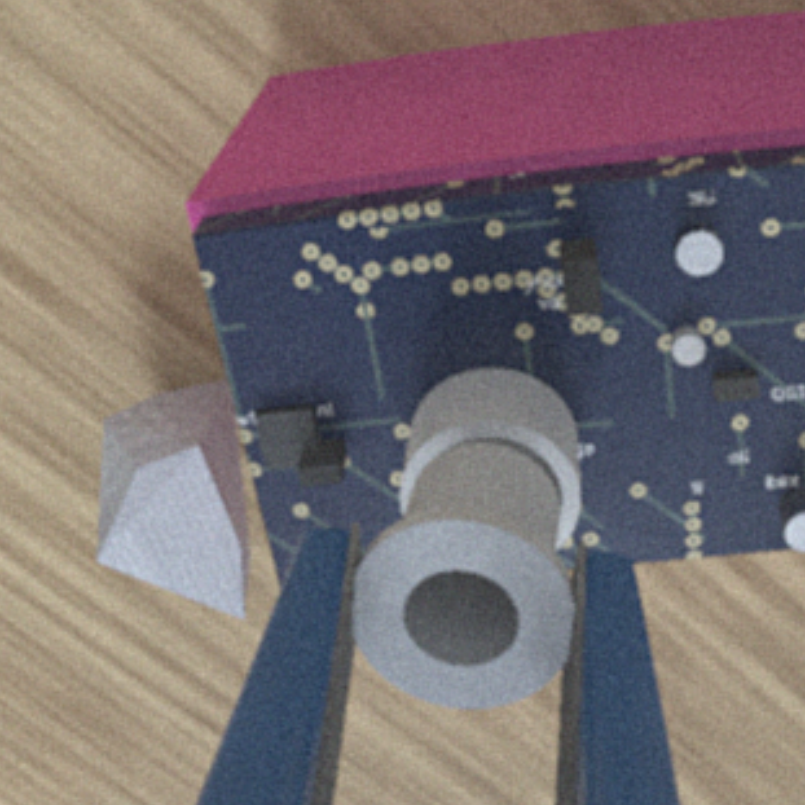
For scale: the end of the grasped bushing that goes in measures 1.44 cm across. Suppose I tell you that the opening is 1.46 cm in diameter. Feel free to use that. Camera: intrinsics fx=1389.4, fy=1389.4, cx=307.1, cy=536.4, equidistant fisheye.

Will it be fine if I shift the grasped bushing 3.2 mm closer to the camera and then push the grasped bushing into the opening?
Not yet. That move goes the wrong way. Tilt the grasped bushing's tail end 4 degrees right, pivoting on its leading end. Move the grasped bushing 3.2 mm farther from the camera. Then slide it straight in.

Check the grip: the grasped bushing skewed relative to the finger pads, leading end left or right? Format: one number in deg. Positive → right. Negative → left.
4
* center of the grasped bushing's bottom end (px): [484, 510]
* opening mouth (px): [490, 500]
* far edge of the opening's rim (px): [486, 560]
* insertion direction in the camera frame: [0.14, -0.55, 0.83]
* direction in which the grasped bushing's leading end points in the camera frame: [0.22, -0.53, 0.82]
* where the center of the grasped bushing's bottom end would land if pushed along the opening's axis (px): [487, 472]
